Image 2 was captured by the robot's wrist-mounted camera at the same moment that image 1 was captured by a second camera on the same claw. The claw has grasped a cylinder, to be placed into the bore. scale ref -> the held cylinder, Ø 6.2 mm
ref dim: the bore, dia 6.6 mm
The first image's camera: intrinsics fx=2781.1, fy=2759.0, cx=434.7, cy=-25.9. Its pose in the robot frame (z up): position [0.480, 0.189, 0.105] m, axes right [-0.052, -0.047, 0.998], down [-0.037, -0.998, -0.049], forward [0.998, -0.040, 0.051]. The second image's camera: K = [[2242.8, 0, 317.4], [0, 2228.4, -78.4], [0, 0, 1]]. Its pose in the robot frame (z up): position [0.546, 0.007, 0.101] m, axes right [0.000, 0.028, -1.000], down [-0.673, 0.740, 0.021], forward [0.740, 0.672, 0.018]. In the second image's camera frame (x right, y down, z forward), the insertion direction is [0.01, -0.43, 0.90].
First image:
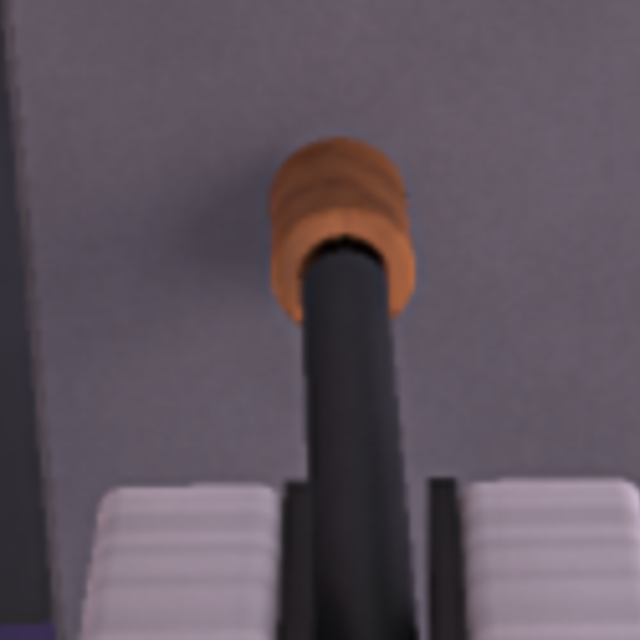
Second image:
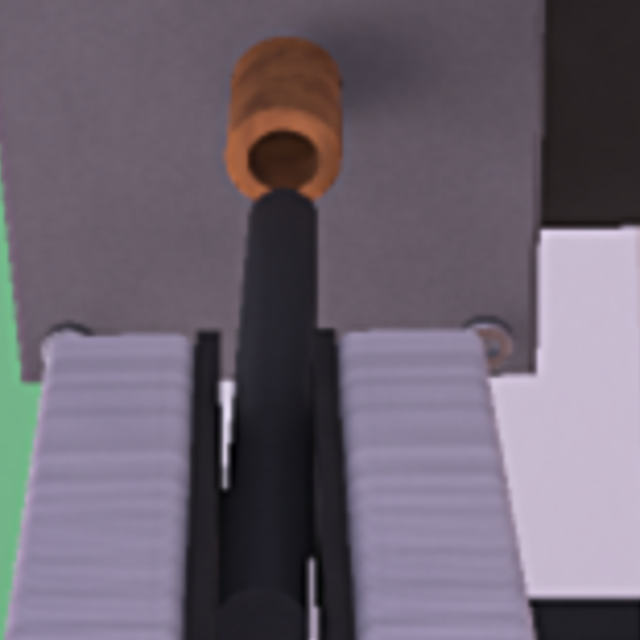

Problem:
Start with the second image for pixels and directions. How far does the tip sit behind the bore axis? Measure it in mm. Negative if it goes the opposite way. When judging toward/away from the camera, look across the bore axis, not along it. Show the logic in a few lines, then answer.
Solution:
The second image: tip at (283, 219), bore at (283, 160)
The first image: tip at (344, 289), bore at (343, 276)
Let g be the gap along the axis, d the offset away from the second image's camera, and s the offset to the right in the second image
s ≈ 0.2 mm
In the second image it looks 5.2 mm out along the axis: 0.53 g + 0.85 d = 5.2
In the first image it looks 0.9 mm out along the axis: 0.42 g - 0.9 d - 0.09 s = 0.9
Solving: g = 6.5 mm, d = 2.0 mm
Answer: +2.0
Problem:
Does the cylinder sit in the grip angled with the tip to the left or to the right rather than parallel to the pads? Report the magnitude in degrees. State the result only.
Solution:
Right, 2°
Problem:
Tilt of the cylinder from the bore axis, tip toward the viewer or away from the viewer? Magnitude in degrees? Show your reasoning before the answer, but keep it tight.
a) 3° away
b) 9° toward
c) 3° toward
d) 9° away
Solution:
Tip at (283, 219)
50 mm back along its center line: (266, 534)
If it were straight, that would be at (267, 625)
The difference has a component of 85.1 px toward the viewer
At about 11.44 px/mm, that's 85.1 / 11.44 = 7.4 mm
Its tail end leans asin(7.4 / 50) = 9° that way, so its tip points away from the viewer
Answer: d
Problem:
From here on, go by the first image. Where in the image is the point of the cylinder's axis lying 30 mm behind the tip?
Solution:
(361, 563)
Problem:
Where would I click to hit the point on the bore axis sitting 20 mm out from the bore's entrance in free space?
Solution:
(353, 403)
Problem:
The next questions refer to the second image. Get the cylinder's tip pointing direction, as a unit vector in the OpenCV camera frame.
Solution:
[0.01, -0.29, 0.96]
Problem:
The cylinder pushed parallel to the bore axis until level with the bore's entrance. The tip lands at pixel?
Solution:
(285, 179)
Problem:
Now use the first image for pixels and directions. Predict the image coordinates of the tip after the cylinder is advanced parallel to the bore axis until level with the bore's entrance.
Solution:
(341, 250)
